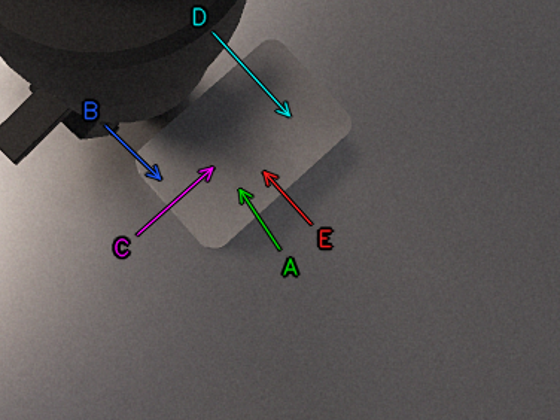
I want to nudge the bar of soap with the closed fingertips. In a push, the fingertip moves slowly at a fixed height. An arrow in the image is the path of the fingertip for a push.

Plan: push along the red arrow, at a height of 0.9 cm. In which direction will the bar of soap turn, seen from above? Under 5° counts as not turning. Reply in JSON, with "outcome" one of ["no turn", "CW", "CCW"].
{"outcome": "no turn"}
